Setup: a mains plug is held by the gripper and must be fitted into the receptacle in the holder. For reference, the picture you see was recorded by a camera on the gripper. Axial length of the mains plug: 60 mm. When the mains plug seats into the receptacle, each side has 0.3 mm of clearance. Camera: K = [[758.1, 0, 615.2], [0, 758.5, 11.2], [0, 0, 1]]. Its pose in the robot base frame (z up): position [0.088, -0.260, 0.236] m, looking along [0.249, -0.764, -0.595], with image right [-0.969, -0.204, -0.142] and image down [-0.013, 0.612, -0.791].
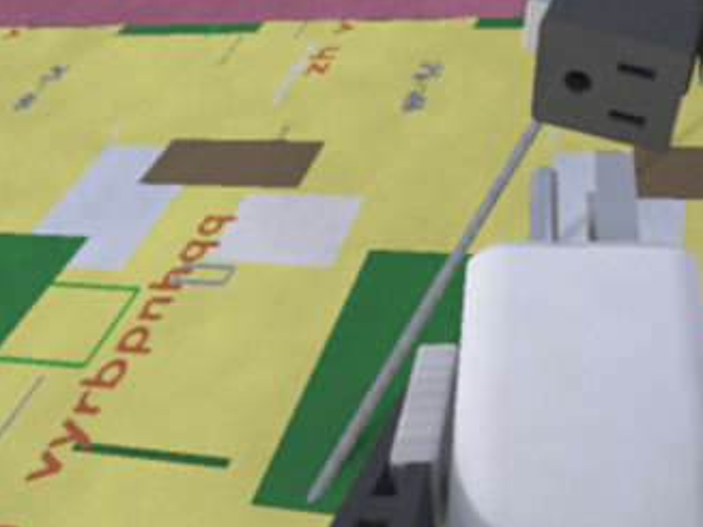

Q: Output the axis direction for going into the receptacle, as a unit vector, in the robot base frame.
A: [0.00, -1.00, -0.06]
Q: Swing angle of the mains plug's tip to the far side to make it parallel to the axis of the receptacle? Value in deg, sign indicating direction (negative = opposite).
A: 8
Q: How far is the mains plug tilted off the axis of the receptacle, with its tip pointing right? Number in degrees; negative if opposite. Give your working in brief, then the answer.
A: Tip at [578, 172]
50 mm back along its center line: [587, 522]
If it were straight, that would be at [471, 484]
The difference has a component of 126.3 px right
At about 8.25 px/mm, that's 126.3 / 8.25 = 15.3 mm
Its rear end leans asin(15.3 / 50) = 18° that way, so its tip points left
=> -18
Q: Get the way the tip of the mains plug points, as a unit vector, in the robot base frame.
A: [0.23, -0.96, 0.18]
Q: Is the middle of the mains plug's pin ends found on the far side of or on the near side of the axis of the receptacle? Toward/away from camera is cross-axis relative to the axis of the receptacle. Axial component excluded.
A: Near side
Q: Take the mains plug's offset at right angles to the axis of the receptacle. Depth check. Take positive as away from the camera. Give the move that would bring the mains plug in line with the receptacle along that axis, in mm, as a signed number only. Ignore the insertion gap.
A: +2.2
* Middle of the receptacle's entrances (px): [606, 89]
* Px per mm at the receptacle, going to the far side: 3.7
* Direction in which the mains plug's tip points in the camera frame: [-0.05, -0.73, 0.68]
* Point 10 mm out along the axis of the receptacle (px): [594, 123]
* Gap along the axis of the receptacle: 24.4 mm
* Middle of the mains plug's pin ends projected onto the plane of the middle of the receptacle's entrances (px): [610, 81]
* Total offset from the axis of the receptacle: 2.2 mm
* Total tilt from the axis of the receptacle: 20°
